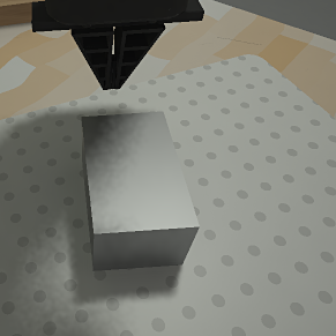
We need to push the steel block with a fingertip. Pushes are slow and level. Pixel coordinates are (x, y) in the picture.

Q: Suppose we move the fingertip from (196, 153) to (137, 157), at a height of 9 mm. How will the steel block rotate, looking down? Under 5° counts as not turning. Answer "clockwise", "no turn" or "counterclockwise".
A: counterclockwise
